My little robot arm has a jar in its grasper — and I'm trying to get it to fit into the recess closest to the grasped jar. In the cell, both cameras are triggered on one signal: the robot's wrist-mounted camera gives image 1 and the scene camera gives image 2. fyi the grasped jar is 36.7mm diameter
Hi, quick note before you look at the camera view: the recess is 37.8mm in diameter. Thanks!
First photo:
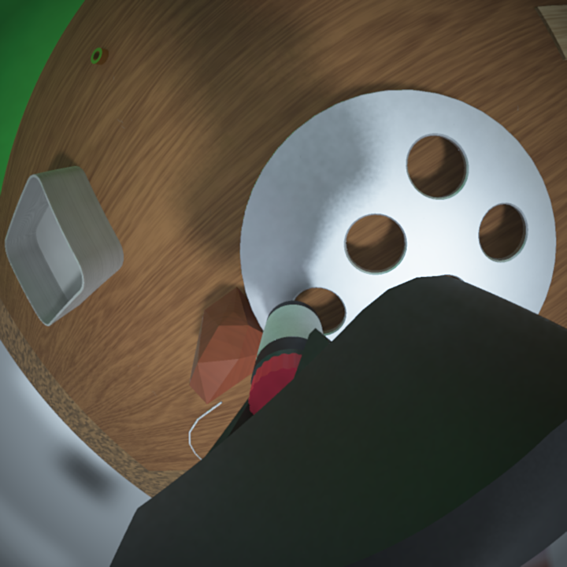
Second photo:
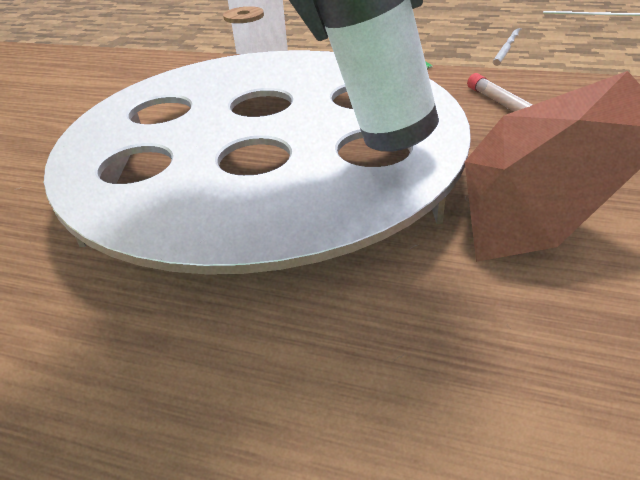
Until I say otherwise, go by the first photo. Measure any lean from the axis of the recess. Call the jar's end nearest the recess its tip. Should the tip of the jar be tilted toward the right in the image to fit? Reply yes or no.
yes
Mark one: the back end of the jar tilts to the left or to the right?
right
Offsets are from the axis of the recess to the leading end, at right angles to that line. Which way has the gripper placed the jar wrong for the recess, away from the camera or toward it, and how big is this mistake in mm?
Away from the camera, 8.5 mm.
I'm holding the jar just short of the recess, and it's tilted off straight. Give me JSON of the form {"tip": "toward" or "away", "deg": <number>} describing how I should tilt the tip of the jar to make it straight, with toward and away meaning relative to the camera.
{"tip": "toward", "deg": 15}
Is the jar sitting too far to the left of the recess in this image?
Yes
